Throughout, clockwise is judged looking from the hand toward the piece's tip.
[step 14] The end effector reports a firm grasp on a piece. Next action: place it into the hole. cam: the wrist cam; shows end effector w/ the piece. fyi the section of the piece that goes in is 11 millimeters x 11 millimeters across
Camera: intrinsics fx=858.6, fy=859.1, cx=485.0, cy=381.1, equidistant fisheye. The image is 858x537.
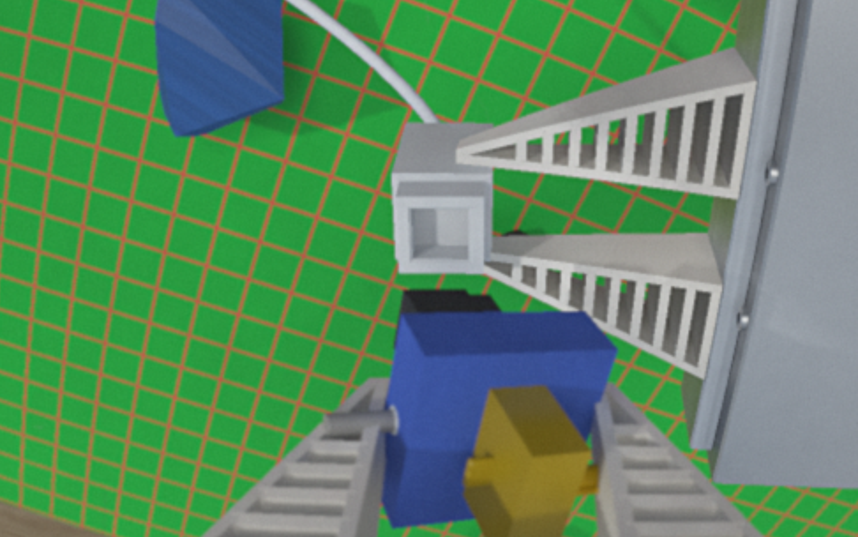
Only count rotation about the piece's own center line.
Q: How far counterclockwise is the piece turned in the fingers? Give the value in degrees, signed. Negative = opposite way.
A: -11.8
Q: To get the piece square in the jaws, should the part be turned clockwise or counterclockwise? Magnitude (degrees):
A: 11.8° counterclockwise
